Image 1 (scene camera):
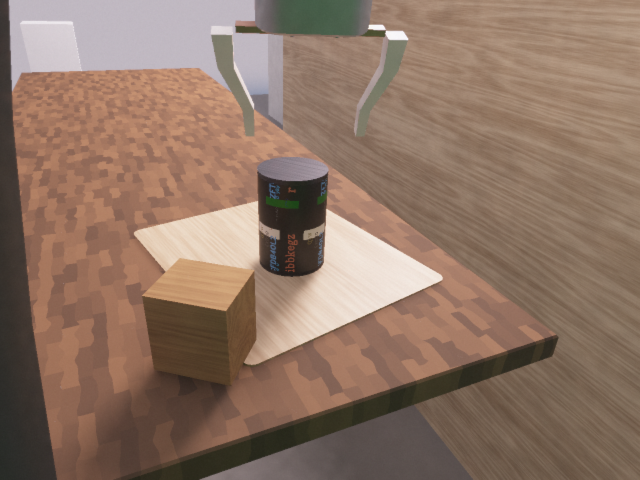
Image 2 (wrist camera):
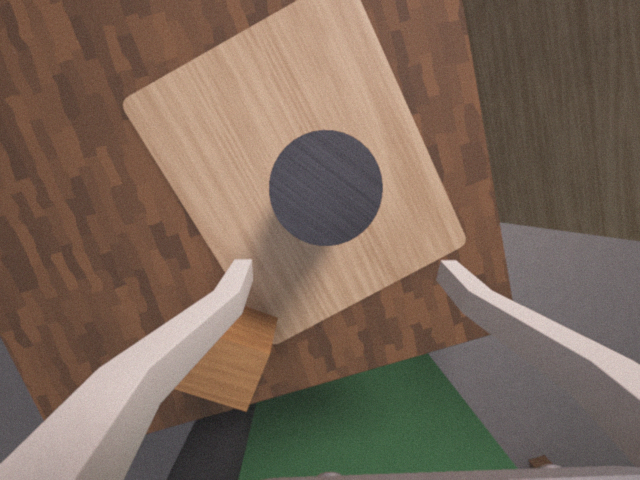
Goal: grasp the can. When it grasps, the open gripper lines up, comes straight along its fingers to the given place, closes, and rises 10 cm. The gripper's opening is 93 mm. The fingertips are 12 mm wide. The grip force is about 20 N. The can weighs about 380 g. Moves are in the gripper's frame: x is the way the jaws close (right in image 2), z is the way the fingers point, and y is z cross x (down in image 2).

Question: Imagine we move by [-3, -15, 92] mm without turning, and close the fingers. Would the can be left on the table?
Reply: No
